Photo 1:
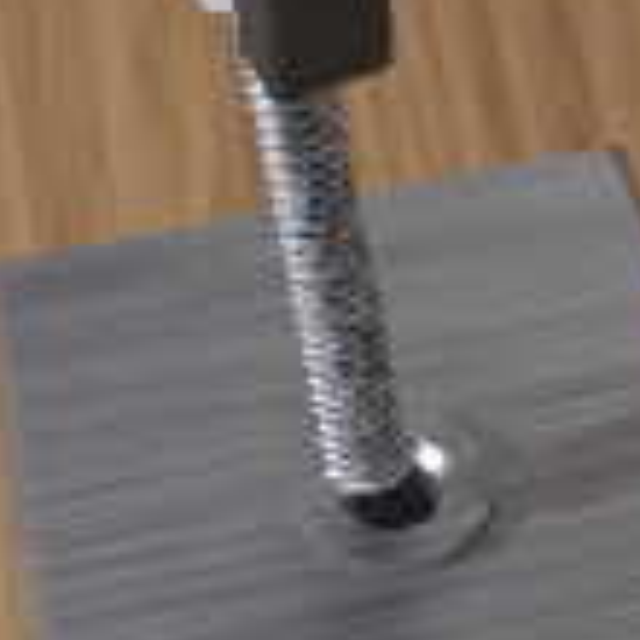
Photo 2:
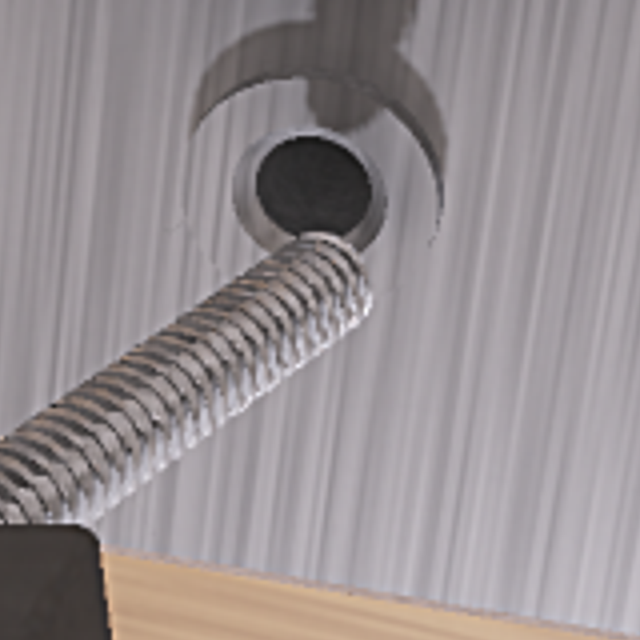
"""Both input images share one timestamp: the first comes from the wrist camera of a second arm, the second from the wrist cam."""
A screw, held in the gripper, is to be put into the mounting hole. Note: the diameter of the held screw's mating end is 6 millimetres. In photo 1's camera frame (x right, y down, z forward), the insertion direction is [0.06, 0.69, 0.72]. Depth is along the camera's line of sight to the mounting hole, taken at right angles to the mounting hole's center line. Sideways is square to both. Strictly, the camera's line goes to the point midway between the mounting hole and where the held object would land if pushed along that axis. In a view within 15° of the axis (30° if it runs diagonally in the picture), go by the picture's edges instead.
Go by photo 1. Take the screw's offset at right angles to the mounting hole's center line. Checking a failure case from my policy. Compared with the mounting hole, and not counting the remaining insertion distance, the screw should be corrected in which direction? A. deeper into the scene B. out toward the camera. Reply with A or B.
A
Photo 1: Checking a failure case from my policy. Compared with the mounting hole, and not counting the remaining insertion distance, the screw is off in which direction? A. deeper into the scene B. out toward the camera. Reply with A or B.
B
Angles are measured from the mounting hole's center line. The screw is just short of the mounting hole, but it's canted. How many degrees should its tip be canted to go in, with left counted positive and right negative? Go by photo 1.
+6°
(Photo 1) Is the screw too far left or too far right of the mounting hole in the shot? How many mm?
Left, 1.7 mm
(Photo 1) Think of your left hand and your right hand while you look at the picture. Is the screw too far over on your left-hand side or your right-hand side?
It's too far over on the left-hand side.
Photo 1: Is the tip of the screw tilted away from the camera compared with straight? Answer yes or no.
no
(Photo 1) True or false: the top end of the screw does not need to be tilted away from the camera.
True
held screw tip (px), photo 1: x=370, y=472
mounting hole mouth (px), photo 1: x=395, y=484
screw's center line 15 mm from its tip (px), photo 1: x=332, y=284
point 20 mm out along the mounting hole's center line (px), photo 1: x=382, y=295
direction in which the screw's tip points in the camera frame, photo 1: [0.18, 0.88, 0.44]
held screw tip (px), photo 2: x=330, y=278
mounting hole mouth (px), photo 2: x=309, y=196
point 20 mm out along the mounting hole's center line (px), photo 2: x=220, y=364
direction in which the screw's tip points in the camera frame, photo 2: [0.36, -0.33, 0.87]
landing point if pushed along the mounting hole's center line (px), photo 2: x=350, y=238
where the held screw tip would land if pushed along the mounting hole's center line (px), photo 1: x=374, y=517
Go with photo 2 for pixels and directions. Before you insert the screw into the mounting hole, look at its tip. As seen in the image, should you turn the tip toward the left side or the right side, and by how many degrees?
The left side, 19 degrees
